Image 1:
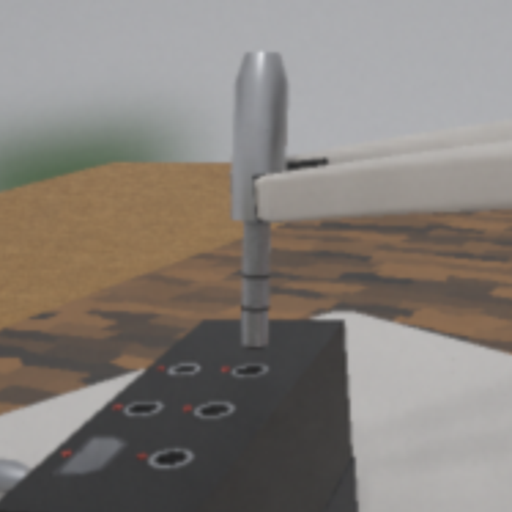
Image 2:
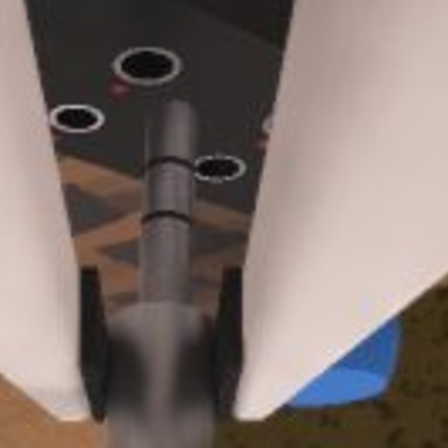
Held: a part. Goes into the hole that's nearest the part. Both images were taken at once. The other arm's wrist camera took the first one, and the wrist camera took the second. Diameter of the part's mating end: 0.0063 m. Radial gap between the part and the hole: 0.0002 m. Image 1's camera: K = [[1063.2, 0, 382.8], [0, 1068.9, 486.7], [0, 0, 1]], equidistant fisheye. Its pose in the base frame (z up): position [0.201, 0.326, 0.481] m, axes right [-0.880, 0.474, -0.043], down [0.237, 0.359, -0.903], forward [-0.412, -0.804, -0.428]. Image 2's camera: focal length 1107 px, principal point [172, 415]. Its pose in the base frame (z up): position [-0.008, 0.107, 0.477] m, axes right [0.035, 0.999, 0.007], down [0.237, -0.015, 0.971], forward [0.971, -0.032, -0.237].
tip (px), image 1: [254, 347]
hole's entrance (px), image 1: [250, 370]
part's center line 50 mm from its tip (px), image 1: [260, 131]
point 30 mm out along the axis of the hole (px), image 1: [239, 246]
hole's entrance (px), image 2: [147, 65]
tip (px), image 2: [172, 109]
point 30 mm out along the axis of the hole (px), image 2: [147, 287]
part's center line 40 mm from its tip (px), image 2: [159, 405]
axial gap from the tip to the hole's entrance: 6 mm
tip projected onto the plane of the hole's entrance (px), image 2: [172, 63]
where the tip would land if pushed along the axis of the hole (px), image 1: [256, 373]

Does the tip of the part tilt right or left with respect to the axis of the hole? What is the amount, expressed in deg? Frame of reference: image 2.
right, 2°

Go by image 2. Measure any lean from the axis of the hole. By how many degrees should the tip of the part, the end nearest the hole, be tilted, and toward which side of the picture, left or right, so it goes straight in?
2° to the left

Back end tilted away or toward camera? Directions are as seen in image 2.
toward

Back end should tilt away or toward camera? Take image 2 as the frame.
away

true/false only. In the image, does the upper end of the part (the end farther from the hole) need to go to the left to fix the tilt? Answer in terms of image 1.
true

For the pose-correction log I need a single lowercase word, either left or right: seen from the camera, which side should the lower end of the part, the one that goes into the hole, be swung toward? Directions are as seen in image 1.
right

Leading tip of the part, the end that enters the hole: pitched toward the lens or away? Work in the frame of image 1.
Toward the lens

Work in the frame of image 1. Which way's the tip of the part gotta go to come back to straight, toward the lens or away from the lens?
Away
